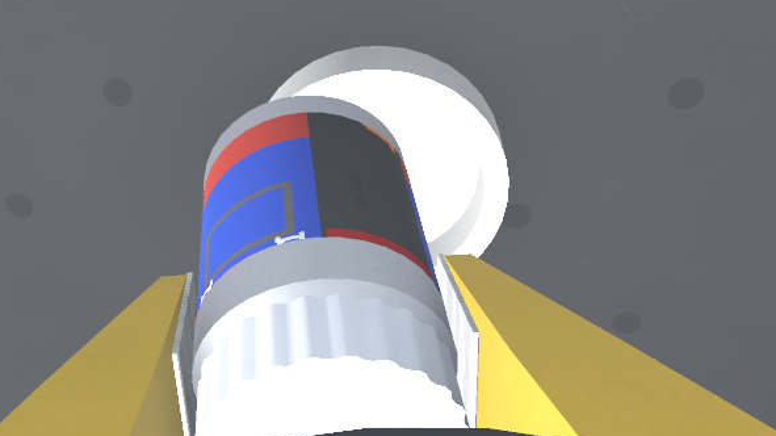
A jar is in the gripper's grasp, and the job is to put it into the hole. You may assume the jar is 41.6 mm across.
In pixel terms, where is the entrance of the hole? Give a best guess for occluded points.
(372, 195)
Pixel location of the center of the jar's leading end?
(304, 180)
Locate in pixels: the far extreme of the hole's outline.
(361, 281)
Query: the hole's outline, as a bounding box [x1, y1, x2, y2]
[265, 93, 483, 282]
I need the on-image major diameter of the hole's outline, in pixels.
218
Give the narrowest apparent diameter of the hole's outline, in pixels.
188
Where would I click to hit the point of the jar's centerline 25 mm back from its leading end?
(312, 255)
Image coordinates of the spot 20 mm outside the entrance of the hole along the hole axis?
(371, 246)
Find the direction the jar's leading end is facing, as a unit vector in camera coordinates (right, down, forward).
[-0.02, -0.64, 0.77]
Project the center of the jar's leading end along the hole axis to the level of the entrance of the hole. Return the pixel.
(305, 171)
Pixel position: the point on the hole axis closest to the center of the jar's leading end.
(372, 204)
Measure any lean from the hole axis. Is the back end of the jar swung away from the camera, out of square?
Yes
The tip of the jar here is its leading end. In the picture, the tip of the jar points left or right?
left
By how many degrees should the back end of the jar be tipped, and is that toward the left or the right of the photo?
8°, toward the left.
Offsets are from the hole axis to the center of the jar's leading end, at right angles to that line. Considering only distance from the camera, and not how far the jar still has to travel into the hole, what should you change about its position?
Move it farther from the camera
